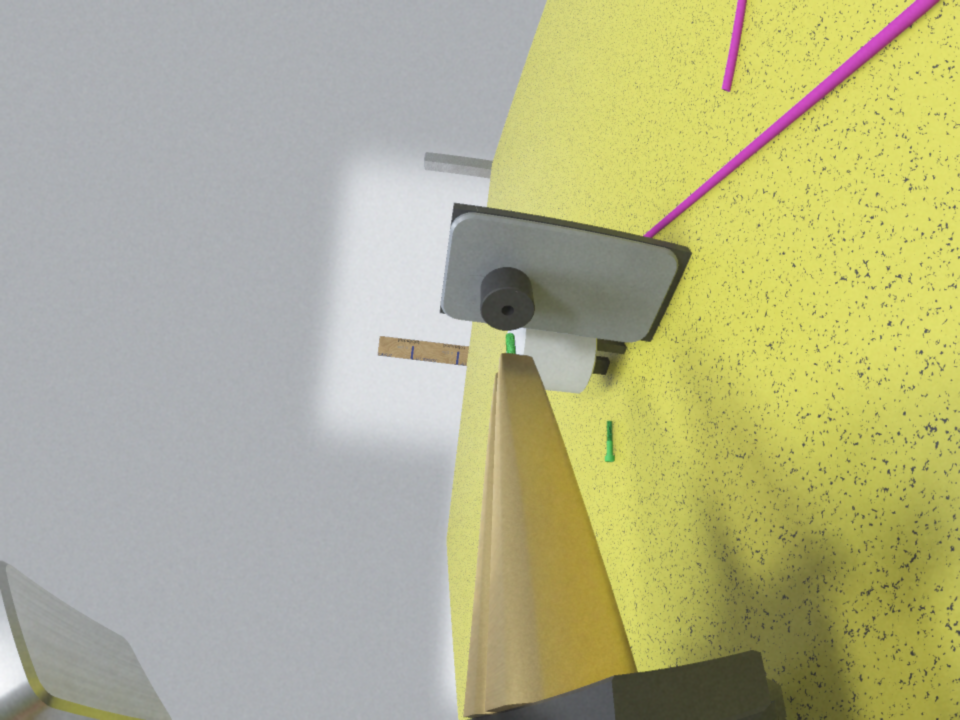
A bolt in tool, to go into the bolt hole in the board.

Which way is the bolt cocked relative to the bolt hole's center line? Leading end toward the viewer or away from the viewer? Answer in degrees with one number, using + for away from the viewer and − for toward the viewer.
0
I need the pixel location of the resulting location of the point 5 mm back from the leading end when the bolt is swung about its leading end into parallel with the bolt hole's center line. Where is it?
(510, 346)
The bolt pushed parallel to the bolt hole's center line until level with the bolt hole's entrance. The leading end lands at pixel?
(508, 317)
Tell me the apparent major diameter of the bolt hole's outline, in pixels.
13 px
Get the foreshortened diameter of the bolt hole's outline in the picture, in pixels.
10 px
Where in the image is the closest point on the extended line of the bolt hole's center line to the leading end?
(508, 329)
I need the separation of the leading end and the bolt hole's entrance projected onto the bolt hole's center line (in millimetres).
9.5 mm
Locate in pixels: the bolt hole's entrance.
(507, 310)
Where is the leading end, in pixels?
(510, 336)
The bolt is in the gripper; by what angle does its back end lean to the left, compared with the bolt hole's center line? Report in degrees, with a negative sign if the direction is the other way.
0
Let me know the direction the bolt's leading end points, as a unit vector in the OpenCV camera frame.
[0.00, -0.68, 0.74]
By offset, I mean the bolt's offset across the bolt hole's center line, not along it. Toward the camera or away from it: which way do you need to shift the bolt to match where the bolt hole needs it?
Toward
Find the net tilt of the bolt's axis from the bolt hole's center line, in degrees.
0 degrees
